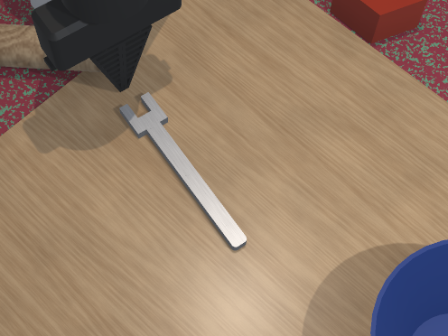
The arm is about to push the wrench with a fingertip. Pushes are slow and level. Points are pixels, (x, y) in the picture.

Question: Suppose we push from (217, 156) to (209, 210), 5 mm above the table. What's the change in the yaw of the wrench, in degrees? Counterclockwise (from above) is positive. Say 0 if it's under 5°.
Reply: -10

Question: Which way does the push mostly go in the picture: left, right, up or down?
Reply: down
